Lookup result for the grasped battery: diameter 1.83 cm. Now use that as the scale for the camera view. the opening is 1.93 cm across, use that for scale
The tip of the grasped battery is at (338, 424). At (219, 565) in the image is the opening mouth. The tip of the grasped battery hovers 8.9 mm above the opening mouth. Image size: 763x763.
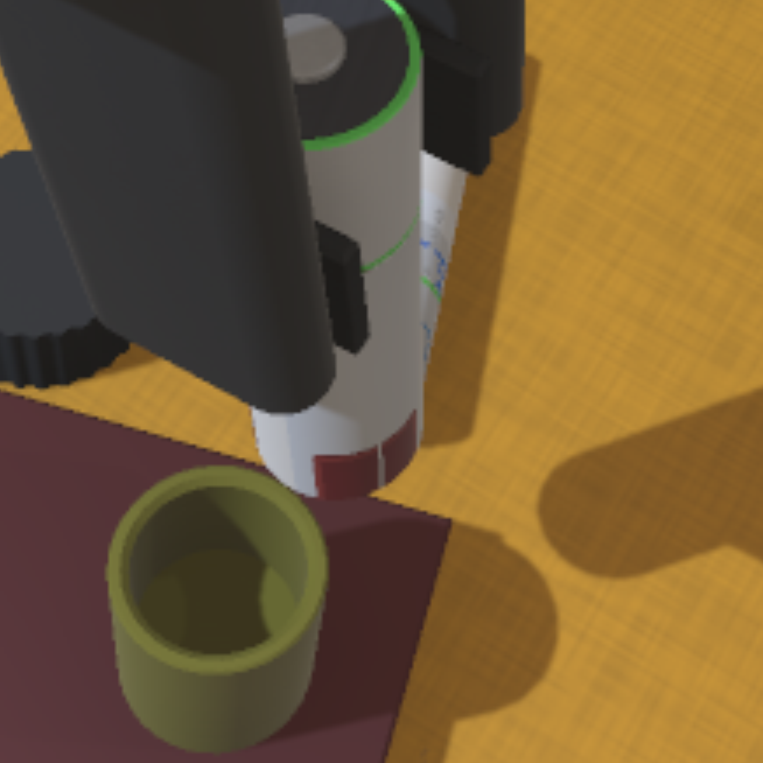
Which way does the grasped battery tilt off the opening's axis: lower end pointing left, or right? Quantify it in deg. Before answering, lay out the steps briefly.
Lower end at (338, 424)
50 mm back along its center line: (315, 161)
If it were straight, that would be at (376, 181)
The difference has a component of 63.4 px left
At about 11.72 px/mm, that's 63.4 / 11.72 = 5.4 mm
Its tail end leans asin(5.4 / 50) = 6° that way, so its lower end points right
Final answer: 6° right
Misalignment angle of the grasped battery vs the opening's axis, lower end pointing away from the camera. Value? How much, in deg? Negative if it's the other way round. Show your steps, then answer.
Lower end at (338, 424)
50 mm back along its center line: (315, 161)
If it were straight, that would be at (376, 181)
The difference has a component of 15.7 px away from the camera
At about 9.88 px/mm, that's 15.7 / 9.88 = 1.6 mm
Its tail end leans asin(1.6 / 50) = 2° that way, so its lower end points toward the camera
Final answer: -2
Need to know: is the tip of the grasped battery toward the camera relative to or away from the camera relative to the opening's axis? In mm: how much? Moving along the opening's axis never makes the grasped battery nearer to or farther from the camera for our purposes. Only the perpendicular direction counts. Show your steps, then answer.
Lower end at (338, 424), opening at (219, 565)
Gap along the axis ≈ 8.9 mm
Pushed straight in, it lands at (333, 457)
Its miss has a component of 117.4 px away from the camera
Scale that way ≈ 8.5 px/mm
Offset = 117.4 / 8.5 = 13.8 mm
Final answer: 13.8 mm away
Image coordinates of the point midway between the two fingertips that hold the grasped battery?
(315, 201)
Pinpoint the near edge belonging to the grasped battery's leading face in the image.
(332, 501)
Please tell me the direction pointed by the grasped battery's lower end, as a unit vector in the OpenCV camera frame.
[-0.03, 0.53, 0.85]
